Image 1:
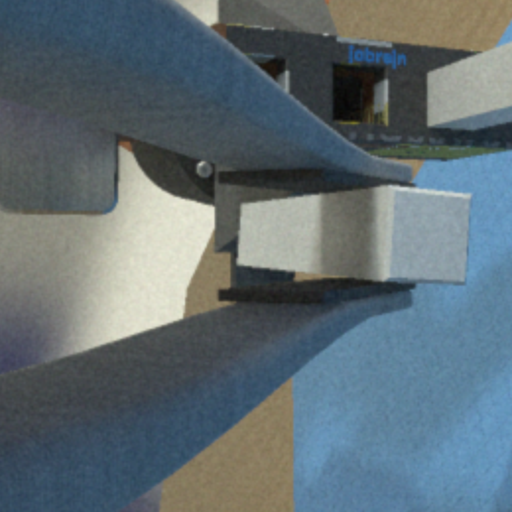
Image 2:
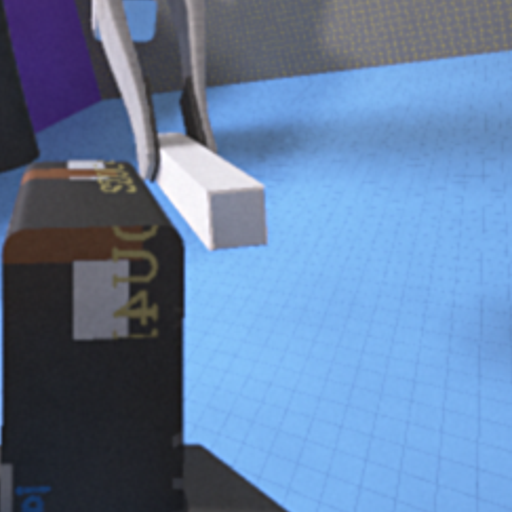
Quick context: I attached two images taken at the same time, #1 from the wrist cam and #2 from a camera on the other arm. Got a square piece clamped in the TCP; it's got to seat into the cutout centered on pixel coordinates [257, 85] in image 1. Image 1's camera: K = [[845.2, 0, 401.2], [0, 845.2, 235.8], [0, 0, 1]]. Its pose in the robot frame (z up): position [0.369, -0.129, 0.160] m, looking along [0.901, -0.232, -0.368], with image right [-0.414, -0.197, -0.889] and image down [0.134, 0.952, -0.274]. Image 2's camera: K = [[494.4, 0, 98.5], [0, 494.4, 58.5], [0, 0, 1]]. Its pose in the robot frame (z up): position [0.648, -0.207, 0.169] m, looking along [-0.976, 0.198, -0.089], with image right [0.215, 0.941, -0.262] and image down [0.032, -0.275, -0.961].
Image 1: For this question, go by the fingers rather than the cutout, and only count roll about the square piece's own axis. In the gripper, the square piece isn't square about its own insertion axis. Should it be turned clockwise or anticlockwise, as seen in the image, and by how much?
anticlockwise, 4°
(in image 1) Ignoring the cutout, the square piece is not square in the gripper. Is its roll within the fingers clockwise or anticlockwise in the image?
Clockwise
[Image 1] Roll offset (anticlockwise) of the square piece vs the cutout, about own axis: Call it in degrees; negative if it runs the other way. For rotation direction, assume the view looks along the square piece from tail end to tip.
-4
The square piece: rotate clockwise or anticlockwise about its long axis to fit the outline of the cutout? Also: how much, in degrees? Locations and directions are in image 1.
4 deg anticlockwise
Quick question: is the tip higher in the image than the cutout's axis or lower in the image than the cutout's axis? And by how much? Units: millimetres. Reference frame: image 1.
32.5 mm lower
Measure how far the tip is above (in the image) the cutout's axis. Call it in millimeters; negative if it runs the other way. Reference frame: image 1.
-32.5
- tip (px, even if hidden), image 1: [267, 236]
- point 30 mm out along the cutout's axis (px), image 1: [302, 60]
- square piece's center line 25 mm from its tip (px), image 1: [305, 236]
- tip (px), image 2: [238, 219]
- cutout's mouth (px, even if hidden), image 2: [86, 215]
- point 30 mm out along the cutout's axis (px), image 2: [79, 179]
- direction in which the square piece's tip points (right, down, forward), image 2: [0.08, 0.01, -1.00]
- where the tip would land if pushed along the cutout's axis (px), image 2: [240, 221]
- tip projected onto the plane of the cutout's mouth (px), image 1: [266, 236]
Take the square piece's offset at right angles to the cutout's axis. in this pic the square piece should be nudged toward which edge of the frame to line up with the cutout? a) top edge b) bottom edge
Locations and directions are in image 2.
a
